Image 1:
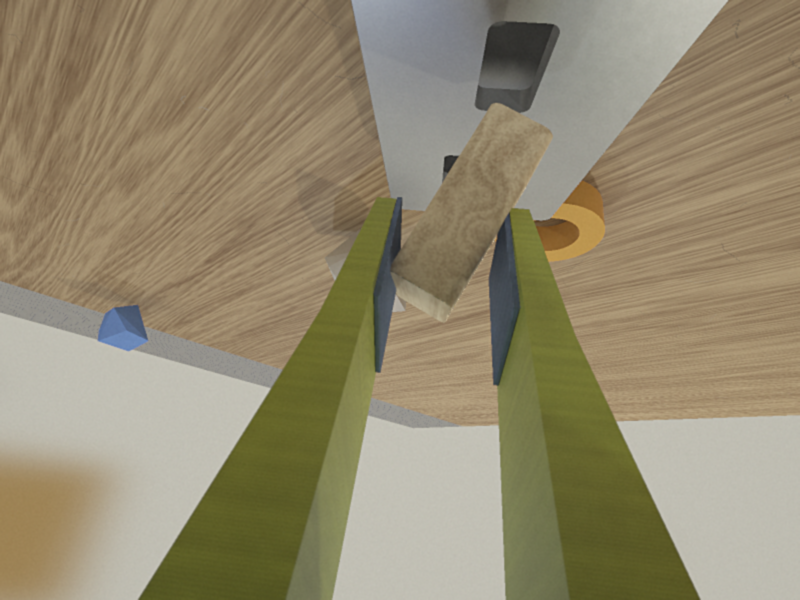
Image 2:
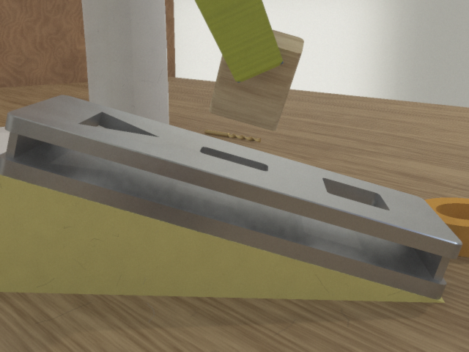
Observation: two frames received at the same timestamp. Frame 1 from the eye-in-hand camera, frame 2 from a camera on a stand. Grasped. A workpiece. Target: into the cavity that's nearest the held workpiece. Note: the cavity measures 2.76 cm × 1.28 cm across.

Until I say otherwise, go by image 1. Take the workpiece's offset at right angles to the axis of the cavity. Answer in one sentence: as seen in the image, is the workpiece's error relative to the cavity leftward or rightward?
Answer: Its error is rightward.
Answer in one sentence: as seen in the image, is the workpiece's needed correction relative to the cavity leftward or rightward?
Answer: Its needed correction is leftward.
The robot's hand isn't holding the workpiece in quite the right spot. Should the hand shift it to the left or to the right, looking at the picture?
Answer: It should shift it to the left.
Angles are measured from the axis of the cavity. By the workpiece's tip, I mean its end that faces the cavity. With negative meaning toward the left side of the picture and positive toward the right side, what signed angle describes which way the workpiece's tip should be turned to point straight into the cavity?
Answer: -25°
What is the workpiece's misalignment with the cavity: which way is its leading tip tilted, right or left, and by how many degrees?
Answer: Right, 25 degrees
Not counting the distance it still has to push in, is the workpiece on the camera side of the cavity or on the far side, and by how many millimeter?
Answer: On the camera side, 1.1 mm.
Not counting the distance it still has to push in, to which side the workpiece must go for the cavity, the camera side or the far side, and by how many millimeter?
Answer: To the far side, 1.1 mm.
